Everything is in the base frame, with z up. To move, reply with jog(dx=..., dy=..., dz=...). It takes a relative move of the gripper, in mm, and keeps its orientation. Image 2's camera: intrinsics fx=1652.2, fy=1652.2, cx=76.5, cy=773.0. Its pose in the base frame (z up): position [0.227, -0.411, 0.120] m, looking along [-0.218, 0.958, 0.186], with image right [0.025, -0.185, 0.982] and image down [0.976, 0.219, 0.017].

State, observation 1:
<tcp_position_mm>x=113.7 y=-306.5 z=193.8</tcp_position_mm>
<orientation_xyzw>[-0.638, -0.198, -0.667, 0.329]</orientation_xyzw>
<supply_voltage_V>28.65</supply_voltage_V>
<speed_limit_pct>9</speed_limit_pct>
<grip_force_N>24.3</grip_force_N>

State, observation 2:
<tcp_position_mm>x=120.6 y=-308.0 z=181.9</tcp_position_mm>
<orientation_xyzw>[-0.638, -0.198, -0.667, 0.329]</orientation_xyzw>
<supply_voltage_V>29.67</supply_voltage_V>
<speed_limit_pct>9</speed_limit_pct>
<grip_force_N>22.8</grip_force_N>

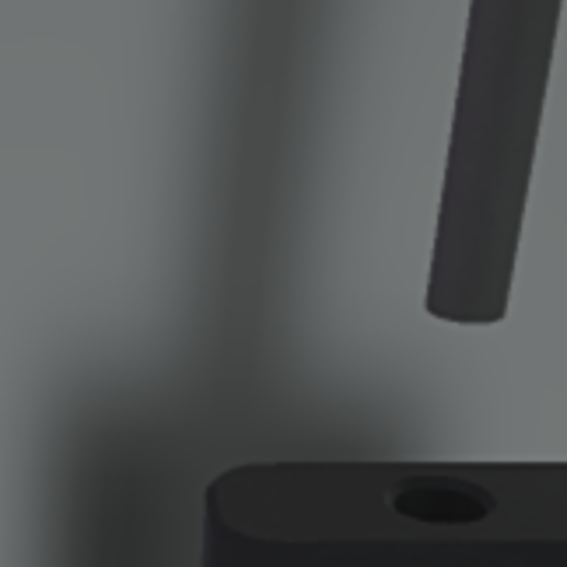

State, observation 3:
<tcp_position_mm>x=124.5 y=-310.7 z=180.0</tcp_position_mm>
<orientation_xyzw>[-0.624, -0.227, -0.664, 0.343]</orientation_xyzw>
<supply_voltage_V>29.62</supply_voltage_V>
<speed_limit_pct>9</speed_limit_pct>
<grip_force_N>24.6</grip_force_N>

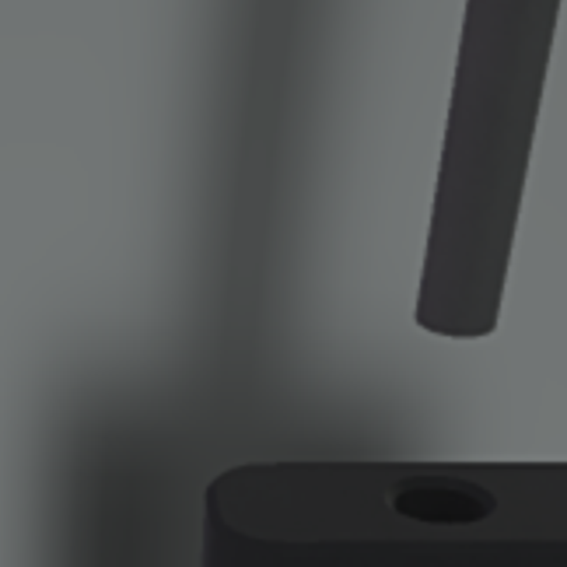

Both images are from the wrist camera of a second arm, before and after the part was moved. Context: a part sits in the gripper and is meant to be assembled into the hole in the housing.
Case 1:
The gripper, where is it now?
x=124.5 y=-310.7 z=180.0
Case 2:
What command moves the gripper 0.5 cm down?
jog(dx=0.0, dy=0.0, dz=-5.0)
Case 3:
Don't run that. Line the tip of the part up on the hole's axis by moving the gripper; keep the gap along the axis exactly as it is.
jog(dx=2.9, dy=-2.6, dz=-0.6)
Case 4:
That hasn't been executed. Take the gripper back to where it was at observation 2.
jog(dx=-3.9, dy=2.7, dz=1.9)
